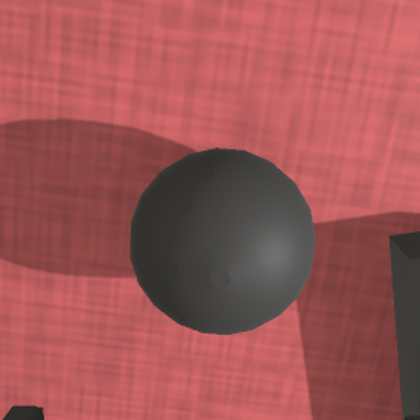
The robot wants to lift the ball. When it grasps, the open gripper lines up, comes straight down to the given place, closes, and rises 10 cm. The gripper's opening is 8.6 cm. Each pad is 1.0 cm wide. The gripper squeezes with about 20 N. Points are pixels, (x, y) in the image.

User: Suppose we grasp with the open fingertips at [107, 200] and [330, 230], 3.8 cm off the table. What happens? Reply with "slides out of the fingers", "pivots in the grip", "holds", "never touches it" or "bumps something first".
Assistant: holds
